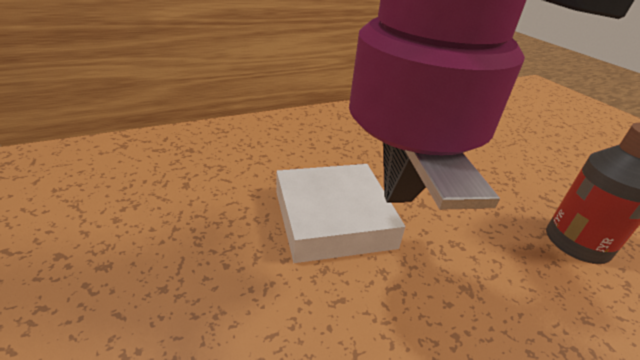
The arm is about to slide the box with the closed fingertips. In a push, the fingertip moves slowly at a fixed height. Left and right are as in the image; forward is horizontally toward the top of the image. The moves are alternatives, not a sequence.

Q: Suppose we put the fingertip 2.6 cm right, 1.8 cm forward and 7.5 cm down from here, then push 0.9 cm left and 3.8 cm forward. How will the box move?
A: It slides, and turns counterclockwise by about 15° (seen from above).

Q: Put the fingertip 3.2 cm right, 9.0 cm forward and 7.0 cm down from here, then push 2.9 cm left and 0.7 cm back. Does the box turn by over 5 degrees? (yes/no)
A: no

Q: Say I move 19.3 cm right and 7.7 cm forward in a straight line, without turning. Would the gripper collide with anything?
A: Yes.

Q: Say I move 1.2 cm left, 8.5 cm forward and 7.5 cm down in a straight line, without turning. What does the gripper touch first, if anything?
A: The box

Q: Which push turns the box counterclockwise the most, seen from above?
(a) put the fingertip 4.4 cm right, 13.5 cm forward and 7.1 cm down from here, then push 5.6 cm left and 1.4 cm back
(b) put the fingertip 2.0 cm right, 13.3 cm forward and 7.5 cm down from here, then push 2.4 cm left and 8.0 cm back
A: (a)
